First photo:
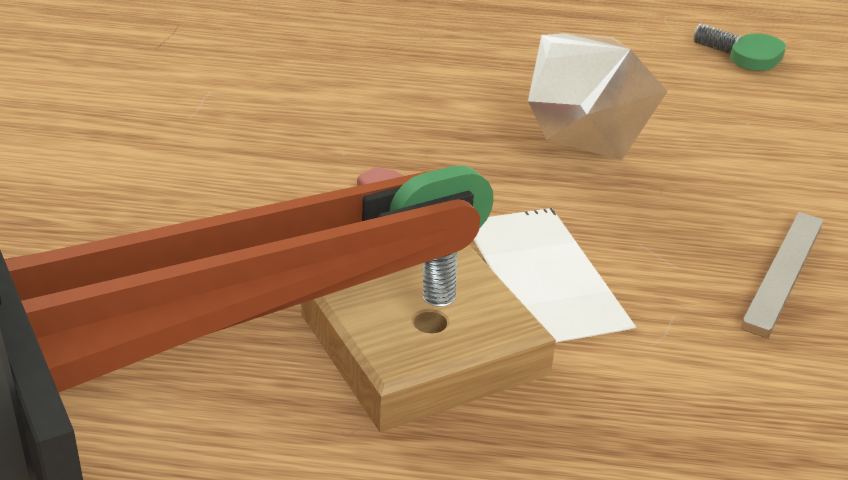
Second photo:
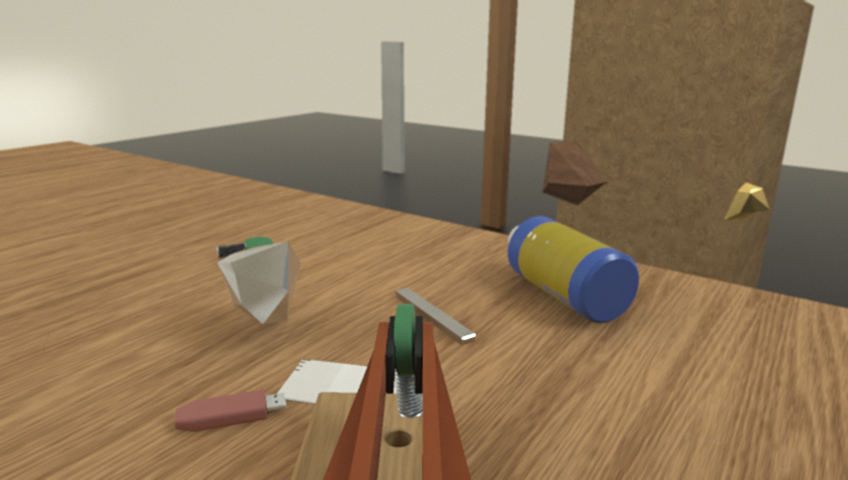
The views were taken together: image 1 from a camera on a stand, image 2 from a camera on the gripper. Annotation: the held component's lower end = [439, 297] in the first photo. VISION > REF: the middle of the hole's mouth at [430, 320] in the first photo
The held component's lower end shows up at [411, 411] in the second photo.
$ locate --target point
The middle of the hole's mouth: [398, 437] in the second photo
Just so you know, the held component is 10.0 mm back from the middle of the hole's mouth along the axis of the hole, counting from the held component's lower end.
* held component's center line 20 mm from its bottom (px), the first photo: [441, 225]
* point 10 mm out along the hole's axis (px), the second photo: [398, 410]
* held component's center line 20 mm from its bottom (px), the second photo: [406, 353]
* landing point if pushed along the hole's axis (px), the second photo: [411, 438]
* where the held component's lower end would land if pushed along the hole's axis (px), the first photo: [437, 330]

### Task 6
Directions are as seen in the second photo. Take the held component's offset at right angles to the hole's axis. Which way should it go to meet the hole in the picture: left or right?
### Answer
Left

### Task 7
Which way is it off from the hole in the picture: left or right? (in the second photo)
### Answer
Right

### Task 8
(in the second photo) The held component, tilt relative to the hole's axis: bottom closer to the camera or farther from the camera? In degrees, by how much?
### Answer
0°

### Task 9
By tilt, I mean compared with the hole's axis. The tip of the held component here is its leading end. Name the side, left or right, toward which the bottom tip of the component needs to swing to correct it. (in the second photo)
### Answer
left

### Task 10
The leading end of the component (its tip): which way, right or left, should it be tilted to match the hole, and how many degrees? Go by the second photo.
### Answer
Left, 4°

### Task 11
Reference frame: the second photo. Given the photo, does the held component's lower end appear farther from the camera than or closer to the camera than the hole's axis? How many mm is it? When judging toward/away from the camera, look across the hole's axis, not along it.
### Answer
0.4 mm closer

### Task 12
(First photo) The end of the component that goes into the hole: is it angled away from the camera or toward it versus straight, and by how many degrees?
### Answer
Toward the camera, 3°
